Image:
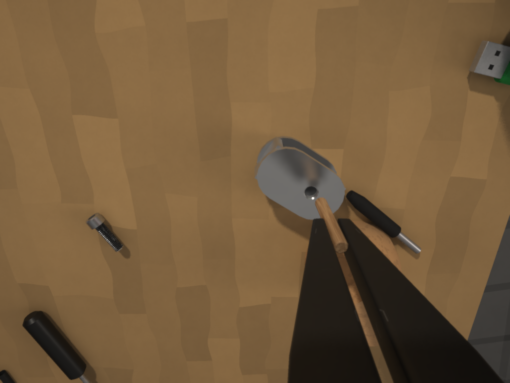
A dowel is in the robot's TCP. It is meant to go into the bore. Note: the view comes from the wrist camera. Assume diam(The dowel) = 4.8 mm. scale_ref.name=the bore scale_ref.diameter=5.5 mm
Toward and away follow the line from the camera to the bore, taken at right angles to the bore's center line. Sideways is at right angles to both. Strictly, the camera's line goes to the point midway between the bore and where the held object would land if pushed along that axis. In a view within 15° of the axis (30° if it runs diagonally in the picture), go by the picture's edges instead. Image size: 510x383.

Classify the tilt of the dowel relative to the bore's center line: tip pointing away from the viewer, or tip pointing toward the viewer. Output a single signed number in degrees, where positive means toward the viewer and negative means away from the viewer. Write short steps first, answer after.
If it were straight, the dowel would be seen about 29° from end-on
It's seen about 30° from end-on
Its tail end leans 30 - 29 = 1° away from the viewer, so its tip points toward the viewer
Final answer: 1
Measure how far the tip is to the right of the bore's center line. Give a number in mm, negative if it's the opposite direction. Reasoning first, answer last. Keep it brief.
Tip at [320, 202], bore at [311, 192]
Gap along the axis ≈ 9.2 mm
Pushed straight in, it lands at [317, 192]
Its miss has a component of 5.6 px to the right
Scale that way ≈ 2.35 px/mm
Offset = 5.6 / 2.35 = 2.4 mm
Final answer: 2.4
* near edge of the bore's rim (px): [309, 187]
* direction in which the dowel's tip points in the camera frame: [-0.05, -0.43, 0.90]
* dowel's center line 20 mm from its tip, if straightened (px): [329, 227]
